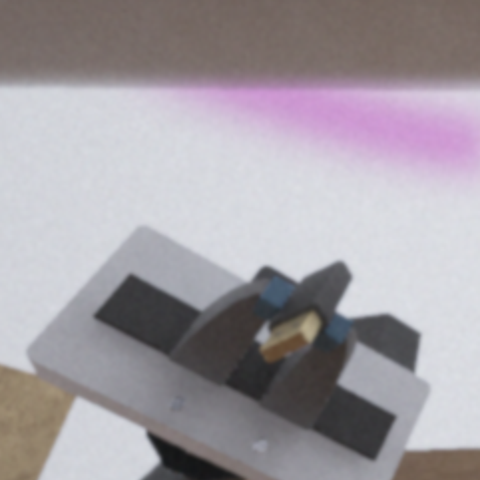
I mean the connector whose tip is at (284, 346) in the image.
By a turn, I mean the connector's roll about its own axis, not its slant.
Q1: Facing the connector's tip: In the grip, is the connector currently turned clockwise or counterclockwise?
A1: clockwise

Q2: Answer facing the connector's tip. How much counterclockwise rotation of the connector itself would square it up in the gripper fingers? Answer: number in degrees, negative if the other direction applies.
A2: 30

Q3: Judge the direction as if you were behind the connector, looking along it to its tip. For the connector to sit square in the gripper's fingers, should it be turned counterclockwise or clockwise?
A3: clockwise

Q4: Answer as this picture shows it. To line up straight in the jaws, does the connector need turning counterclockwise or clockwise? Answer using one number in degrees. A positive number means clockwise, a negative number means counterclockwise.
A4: -30
